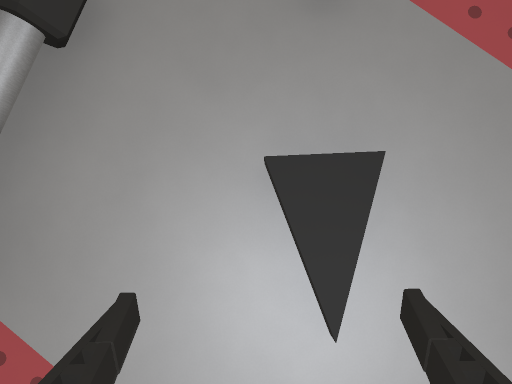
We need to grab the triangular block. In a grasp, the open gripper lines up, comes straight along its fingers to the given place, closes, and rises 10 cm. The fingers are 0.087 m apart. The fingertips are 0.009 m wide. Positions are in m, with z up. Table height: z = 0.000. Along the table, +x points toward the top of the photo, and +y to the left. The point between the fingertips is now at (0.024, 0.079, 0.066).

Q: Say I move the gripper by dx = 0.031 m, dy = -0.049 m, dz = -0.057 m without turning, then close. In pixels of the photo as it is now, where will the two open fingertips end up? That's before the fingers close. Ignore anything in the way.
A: (280, 220) and (465, 217)

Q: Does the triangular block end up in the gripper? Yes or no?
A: Yes

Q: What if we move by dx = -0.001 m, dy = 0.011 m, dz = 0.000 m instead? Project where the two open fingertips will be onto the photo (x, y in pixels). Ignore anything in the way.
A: (105, 309) and (367, 305)

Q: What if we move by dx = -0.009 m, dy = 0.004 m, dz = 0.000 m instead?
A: (126, 333) and (390, 330)

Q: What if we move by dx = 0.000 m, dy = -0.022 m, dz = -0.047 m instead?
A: (219, 289) and (417, 287)

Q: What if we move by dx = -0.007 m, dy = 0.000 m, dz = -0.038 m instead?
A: (165, 309) and (372, 306)

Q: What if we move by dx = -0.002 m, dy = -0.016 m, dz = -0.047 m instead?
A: (206, 293) and (403, 290)

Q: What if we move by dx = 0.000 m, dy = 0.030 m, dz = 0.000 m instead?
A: (50, 306) and (309, 303)

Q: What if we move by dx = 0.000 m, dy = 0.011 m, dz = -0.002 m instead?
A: (107, 305) and (365, 302)
